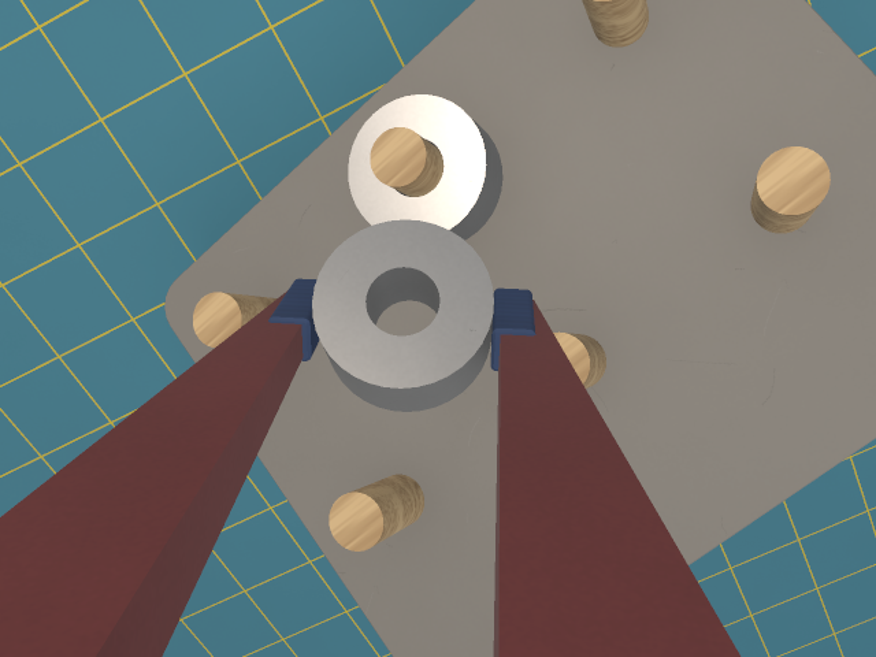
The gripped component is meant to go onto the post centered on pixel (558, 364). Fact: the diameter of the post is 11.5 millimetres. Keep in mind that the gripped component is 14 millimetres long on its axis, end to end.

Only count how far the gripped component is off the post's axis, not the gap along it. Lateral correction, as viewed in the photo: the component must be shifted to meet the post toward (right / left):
Right
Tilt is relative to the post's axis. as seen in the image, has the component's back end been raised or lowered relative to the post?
it's been raised.
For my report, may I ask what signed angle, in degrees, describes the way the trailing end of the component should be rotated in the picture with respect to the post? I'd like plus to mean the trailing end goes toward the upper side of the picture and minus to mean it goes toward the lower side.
-19°
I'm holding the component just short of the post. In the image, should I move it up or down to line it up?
down
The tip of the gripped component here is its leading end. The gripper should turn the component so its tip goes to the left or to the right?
So the tip goes to the right.
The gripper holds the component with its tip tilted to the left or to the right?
The tip is tilted to the left.
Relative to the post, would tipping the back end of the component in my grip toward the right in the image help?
No
